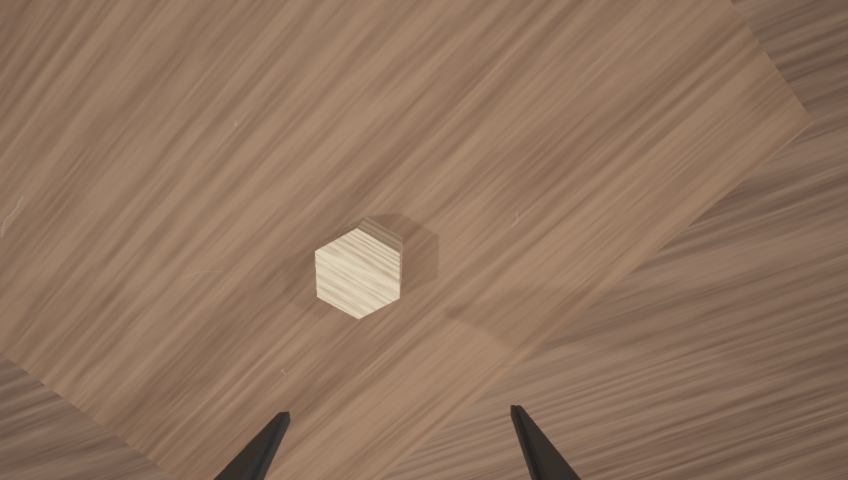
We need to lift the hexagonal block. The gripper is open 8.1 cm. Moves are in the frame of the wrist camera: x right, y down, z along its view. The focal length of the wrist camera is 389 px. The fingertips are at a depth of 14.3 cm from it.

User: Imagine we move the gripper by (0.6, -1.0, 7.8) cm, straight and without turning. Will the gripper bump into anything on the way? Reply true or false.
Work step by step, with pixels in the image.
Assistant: Path of the gripper's tip: (400, 412) to (419, 333)
Height above the table: 9.6 cm to 1.8 cm
Nothing is in the way.
Answer: false
